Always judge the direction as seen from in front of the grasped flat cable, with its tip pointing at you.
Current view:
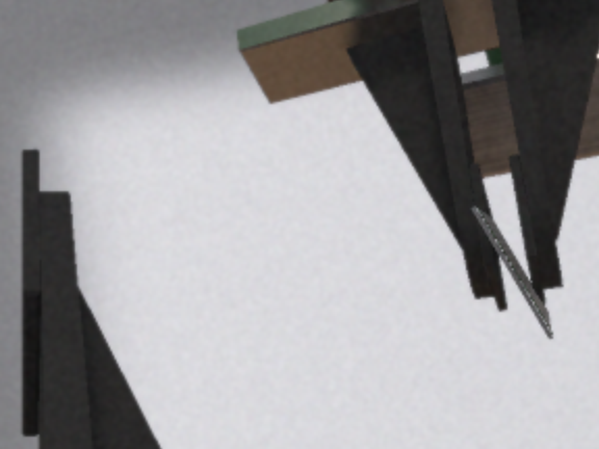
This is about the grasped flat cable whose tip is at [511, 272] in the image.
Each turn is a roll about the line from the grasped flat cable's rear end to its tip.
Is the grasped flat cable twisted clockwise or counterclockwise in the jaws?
counterclockwise
